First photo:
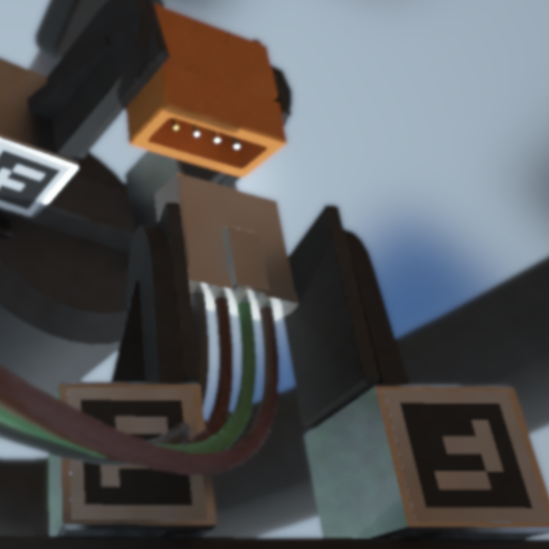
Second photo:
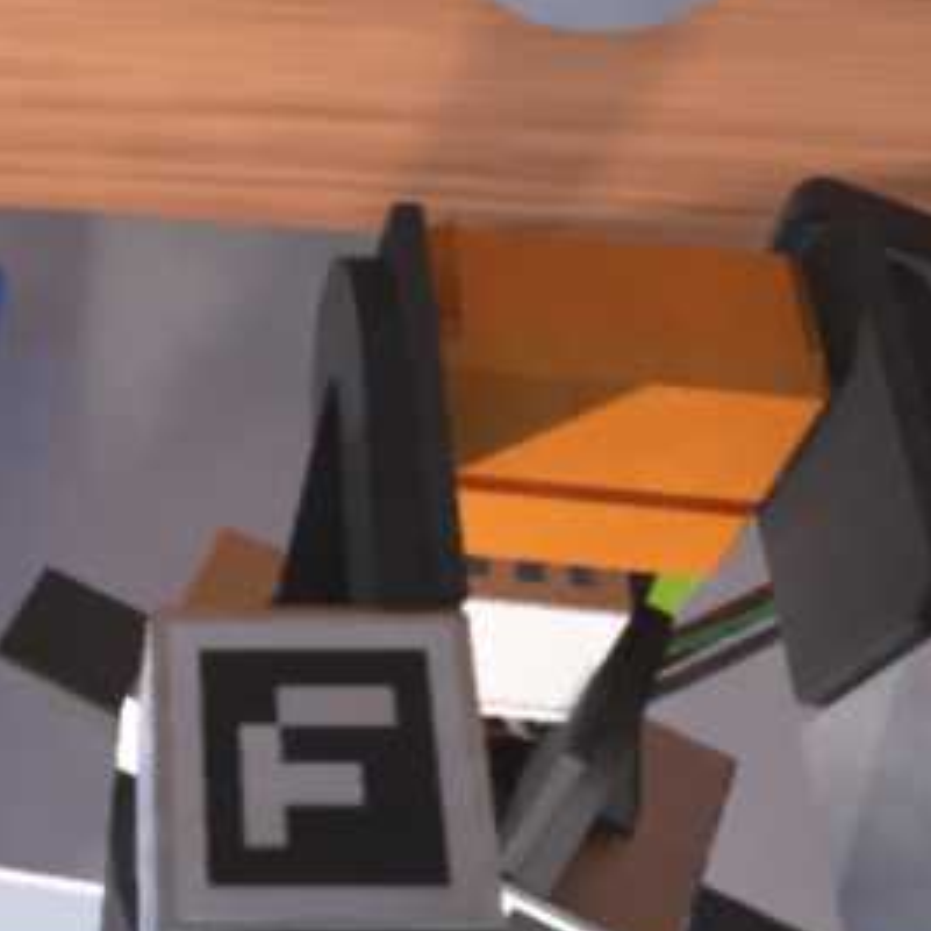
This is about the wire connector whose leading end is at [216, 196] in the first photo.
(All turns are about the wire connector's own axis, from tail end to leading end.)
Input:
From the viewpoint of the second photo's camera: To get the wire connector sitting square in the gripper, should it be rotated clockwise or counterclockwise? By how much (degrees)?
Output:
22° clockwise

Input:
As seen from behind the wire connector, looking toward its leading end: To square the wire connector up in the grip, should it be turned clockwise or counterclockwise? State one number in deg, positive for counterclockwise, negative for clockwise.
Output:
22
